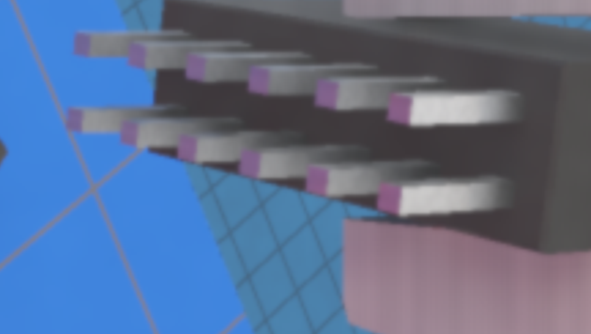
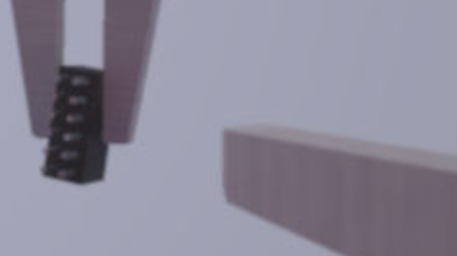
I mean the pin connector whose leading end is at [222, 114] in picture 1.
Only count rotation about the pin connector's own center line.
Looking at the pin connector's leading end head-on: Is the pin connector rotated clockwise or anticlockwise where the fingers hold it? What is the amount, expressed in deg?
clockwise, 8°

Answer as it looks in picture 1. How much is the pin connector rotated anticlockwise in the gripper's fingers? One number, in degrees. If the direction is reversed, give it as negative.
-8

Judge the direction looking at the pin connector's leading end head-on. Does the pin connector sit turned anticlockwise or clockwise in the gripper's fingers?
clockwise

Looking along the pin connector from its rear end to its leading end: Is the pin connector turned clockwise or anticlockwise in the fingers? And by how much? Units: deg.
anticlockwise, 8°
